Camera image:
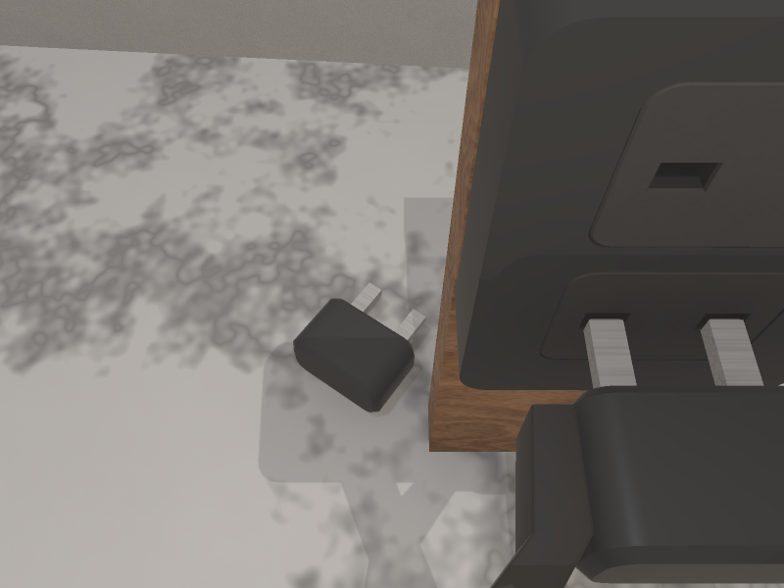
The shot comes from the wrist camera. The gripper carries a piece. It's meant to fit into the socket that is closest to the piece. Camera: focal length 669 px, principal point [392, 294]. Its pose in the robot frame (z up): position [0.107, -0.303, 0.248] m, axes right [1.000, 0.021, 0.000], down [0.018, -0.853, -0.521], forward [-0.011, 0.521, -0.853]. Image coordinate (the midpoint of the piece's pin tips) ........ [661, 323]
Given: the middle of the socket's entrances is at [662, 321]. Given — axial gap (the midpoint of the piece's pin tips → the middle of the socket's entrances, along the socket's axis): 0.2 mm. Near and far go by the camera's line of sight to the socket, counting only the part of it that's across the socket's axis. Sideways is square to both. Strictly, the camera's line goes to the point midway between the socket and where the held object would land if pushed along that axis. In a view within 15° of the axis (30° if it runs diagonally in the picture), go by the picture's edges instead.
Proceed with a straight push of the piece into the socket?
Yes. It's lined up and straight, so guide it straight in.
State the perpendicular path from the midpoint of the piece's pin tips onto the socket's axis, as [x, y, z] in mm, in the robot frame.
[0.1, 0.0, 0.3]
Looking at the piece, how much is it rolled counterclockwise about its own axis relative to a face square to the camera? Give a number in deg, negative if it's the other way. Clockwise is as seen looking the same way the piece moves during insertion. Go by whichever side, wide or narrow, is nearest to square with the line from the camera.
-24.7
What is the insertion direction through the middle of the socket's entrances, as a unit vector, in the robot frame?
[-0.02, 1.00, 0.00]
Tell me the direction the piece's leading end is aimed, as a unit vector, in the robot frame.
[-0.02, 1.00, 0.00]
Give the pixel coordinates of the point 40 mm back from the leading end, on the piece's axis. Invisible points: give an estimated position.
[716, 549]
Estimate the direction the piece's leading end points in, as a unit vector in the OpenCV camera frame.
[0.00, -0.85, 0.52]
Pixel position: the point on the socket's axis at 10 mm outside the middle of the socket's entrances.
[674, 370]
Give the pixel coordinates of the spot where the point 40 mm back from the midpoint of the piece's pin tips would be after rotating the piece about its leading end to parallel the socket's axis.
[715, 549]
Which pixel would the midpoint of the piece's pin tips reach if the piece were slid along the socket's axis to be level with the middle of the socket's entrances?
[661, 322]
